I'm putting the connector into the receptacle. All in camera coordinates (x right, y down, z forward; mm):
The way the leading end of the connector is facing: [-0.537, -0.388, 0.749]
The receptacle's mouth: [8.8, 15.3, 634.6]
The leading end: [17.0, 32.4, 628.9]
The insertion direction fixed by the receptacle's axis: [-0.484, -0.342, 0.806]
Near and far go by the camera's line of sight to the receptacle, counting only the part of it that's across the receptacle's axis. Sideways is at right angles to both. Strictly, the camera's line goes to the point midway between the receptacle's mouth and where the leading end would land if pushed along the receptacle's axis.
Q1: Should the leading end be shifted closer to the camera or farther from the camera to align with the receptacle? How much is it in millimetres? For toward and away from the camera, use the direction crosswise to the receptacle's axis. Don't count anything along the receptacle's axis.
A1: 10.3 mm closer
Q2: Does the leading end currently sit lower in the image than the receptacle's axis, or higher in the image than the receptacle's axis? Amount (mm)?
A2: 9.0 mm lower
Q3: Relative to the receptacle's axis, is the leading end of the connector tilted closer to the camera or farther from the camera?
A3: Closer
